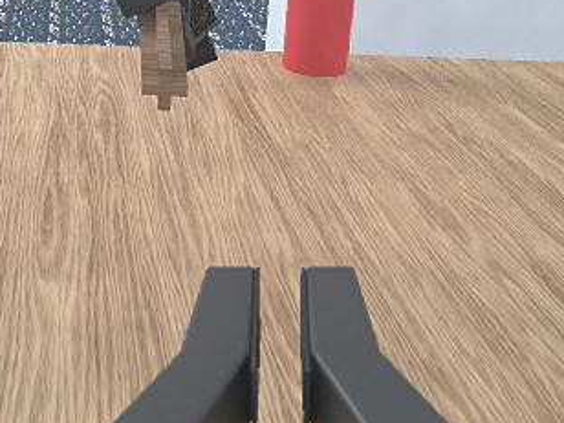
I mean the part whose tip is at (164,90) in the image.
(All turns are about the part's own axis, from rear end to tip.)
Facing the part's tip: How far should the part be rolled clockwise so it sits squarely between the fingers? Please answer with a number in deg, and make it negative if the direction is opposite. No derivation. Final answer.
-26

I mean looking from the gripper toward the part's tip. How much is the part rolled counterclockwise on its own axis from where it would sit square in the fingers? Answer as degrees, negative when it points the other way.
26

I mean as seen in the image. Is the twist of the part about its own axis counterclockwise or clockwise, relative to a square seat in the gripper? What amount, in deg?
26 degrees clockwise

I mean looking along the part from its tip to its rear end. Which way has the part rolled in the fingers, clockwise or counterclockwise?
clockwise
